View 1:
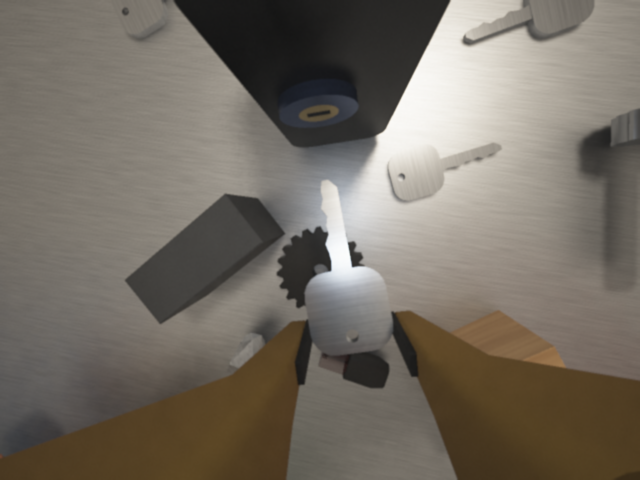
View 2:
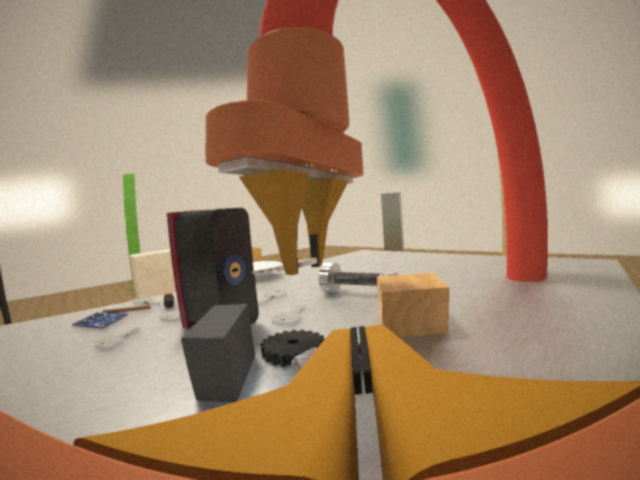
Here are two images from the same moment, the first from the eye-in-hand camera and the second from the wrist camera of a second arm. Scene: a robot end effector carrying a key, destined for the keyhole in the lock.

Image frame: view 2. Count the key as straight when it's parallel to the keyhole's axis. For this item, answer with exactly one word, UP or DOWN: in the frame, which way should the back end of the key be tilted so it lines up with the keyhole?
DOWN
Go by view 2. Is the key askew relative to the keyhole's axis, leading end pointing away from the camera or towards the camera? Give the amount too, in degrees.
Towards, 1°
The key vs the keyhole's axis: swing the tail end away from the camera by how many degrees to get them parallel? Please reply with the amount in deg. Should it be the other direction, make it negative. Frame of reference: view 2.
-1
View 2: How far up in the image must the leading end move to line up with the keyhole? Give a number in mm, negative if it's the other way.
0.9
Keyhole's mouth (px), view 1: [318, 113]
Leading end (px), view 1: [325, 181]
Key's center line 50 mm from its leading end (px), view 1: [352, 333]
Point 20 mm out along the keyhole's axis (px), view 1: [326, 177]
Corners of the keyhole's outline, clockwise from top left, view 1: [306, 113], [330, 109], [330, 113], [308, 117]
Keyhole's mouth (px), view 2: [235, 270]
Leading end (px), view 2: [253, 272]
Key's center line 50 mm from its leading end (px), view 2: [305, 262]
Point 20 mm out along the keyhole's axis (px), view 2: [252, 271]
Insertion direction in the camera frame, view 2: [-0.87, 0.02, 0.49]
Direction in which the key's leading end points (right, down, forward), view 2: [-0.87, 0.20, 0.44]
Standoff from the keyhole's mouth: 21.3 mm
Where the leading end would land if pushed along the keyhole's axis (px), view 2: [234, 271]
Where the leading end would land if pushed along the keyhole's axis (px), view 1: [317, 114]
